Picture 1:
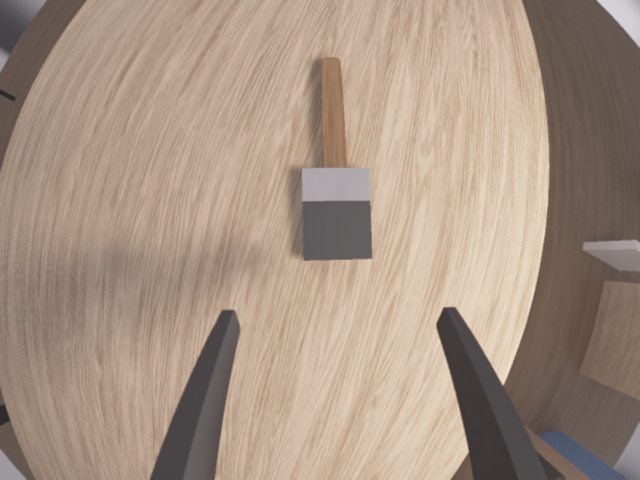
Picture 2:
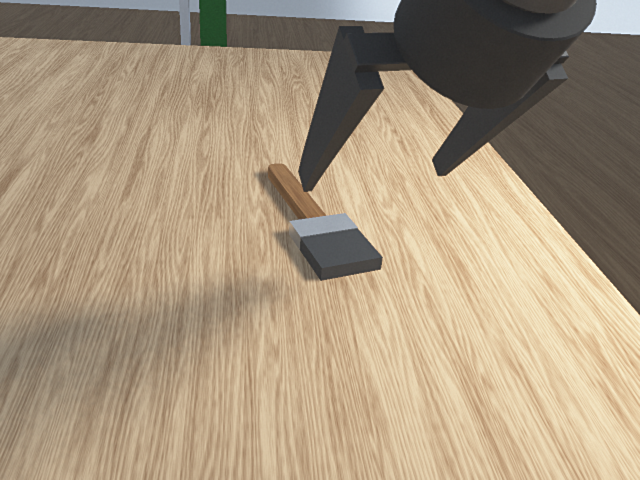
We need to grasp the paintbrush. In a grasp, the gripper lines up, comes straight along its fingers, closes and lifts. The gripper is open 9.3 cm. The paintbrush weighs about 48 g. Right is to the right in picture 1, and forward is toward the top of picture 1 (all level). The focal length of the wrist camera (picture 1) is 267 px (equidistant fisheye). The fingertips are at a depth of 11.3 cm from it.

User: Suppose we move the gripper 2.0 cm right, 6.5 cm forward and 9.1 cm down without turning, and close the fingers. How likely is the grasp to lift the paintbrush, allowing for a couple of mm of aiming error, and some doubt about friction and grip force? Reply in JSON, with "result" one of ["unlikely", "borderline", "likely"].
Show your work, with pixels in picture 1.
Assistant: Open fingertips: (297, 206) and (413, 207)
Their height above the table: 0.8 cm
Way in: clear.
The fingers overlap it by 1.0 cm from their tips.
Width at the pads: 5.4 cm
Once gripped, the pads press on it about 5° from head-on.
Weight: about 48 g
Center of mass: (335, 170)
The pads can hold that.
Answer: {"result": "likely"}

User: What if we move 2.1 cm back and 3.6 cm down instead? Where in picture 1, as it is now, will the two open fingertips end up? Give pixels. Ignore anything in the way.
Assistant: (257, 336) and (412, 334)

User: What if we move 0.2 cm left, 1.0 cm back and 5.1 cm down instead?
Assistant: (258, 313) and (402, 312)
